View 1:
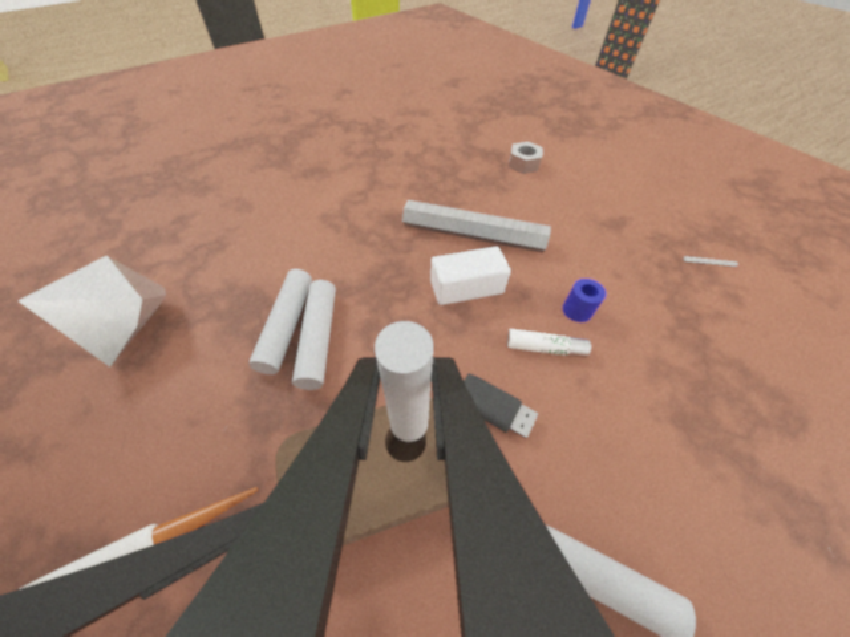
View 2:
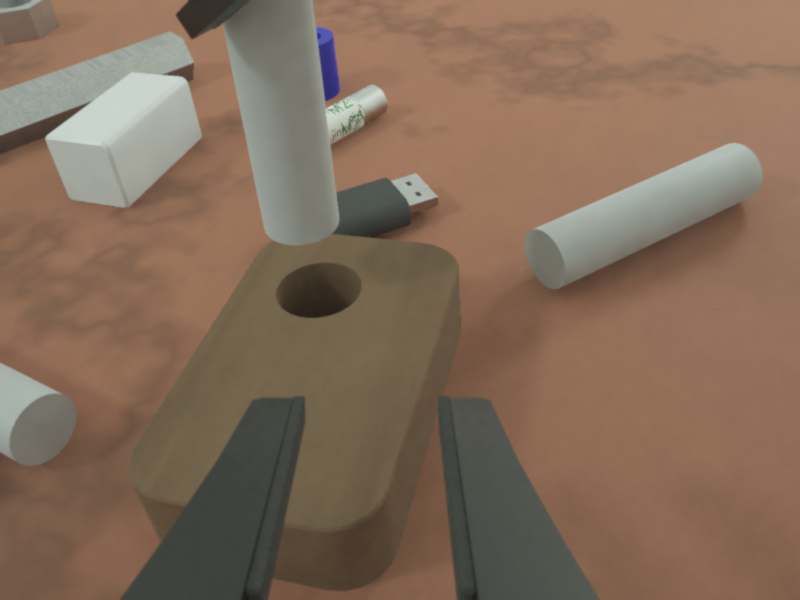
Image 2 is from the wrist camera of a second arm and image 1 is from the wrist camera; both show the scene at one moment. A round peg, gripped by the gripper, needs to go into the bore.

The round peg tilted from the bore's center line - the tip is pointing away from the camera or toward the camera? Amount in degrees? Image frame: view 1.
Away, 2 deg
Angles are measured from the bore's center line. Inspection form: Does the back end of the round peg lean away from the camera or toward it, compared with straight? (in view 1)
The back end leans 2° toward the camera.
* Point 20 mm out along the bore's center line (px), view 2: [304, 211]
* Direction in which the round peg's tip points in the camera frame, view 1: [0.00, 0.57, 0.82]
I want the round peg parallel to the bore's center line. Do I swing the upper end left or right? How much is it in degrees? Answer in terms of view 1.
0 deg
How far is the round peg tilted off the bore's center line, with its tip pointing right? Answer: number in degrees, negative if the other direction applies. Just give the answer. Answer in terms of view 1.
0
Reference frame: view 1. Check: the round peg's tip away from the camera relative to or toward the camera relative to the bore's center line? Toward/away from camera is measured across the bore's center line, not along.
Away
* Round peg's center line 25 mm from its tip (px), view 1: [407, 400]
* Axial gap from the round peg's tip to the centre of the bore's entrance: 15.4 mm
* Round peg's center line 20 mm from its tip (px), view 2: [287, 135]
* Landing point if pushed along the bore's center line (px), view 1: [409, 433]
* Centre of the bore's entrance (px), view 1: [405, 440]
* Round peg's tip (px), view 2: [301, 222]
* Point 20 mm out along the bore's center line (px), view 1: [404, 425]
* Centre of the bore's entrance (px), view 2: [318, 289]
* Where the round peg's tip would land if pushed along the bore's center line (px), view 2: [312, 280]
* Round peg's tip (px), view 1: [409, 422]
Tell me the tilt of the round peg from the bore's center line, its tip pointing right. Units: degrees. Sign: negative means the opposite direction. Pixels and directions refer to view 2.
-1
